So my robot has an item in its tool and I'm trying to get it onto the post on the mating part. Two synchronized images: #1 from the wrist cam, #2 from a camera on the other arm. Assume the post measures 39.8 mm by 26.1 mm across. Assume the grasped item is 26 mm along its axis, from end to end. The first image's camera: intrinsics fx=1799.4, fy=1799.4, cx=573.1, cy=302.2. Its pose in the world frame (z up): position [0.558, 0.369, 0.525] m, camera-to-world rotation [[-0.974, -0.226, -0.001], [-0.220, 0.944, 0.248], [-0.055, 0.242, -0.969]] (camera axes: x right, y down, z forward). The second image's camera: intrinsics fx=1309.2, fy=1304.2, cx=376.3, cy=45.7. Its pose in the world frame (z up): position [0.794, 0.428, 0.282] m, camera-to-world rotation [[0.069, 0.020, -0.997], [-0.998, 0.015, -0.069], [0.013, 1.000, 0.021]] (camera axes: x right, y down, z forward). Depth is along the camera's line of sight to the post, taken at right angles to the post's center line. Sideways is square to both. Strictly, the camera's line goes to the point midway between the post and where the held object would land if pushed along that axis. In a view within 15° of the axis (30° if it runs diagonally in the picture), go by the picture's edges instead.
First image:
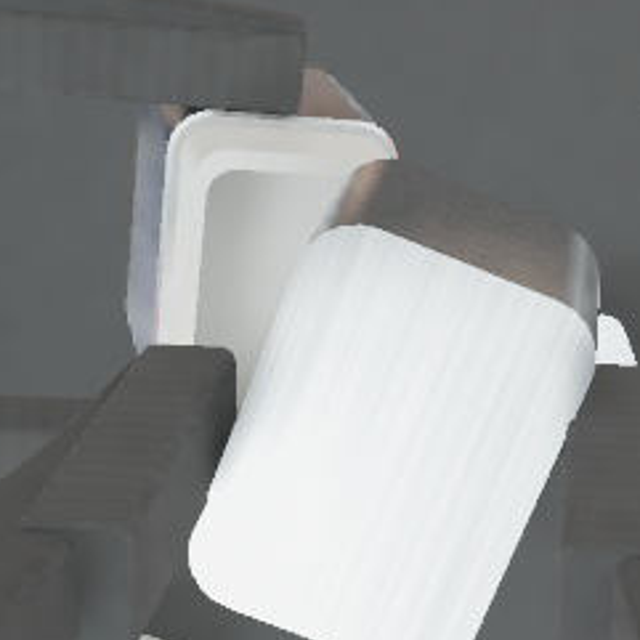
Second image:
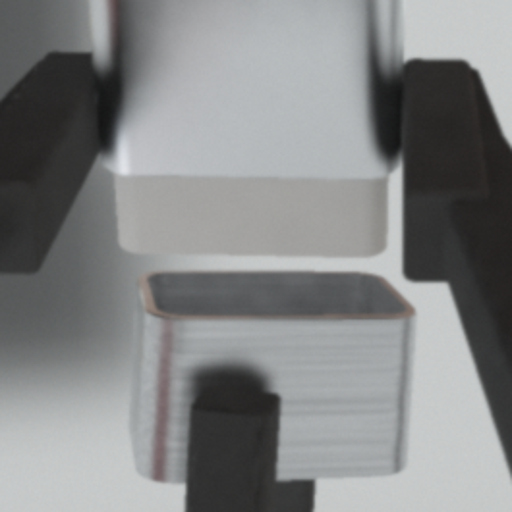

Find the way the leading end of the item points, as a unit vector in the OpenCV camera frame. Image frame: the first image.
[0.02, -0.32, 0.95]

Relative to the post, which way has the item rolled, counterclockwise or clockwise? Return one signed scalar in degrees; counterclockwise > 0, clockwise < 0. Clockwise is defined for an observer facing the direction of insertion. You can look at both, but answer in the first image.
-14

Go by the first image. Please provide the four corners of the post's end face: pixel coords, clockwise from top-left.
(196, 147), (411, 161), (376, 461), (170, 459)

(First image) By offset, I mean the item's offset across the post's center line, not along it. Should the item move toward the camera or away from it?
toward

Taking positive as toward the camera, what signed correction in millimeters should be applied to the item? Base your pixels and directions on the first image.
+5 mm

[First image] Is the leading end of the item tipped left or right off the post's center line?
right

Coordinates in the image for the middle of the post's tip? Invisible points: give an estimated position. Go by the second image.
(259, 211)

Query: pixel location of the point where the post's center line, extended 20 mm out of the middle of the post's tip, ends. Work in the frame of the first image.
(319, 366)

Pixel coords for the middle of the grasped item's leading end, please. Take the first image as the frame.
(415, 366)

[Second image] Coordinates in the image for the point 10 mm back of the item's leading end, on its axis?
(270, 350)

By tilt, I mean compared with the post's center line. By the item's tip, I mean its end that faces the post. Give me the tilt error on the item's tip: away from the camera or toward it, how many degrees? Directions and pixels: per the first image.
Away from the camera, 9°

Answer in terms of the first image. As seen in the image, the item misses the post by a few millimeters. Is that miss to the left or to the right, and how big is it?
To the right, 9 mm

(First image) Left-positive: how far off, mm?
-9 mm

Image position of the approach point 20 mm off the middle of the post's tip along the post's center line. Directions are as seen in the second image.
(262, 319)

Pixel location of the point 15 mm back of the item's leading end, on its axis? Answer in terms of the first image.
(400, 417)

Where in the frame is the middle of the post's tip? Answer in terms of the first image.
(290, 311)

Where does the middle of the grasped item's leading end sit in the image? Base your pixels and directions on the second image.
(274, 292)

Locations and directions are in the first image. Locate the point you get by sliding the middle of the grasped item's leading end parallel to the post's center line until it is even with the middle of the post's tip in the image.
(376, 307)

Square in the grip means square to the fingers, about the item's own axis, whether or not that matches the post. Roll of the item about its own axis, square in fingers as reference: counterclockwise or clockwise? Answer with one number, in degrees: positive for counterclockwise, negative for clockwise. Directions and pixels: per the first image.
-21

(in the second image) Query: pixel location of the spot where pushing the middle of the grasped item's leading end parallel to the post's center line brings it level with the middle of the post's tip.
(271, 178)

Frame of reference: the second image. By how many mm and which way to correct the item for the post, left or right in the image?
2 mm left

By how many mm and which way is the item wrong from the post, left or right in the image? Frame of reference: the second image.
2 mm right
